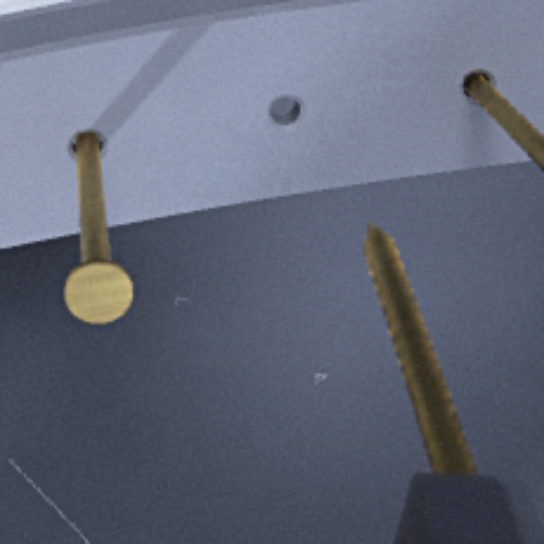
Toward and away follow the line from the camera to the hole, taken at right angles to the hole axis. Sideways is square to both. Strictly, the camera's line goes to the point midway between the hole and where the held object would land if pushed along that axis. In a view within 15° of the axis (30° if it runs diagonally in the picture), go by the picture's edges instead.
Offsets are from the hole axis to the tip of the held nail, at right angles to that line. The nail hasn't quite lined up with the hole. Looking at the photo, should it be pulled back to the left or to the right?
It should be pulled back to the left.
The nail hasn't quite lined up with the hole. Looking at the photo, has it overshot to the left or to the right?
It has overshot to the right.
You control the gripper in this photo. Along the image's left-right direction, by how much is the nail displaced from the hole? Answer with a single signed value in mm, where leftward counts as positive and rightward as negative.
-2.2 mm
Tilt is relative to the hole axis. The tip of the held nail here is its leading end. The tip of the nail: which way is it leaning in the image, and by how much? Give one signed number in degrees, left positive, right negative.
-5°
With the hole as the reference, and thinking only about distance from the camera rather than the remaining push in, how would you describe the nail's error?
Closer to the camera than the target
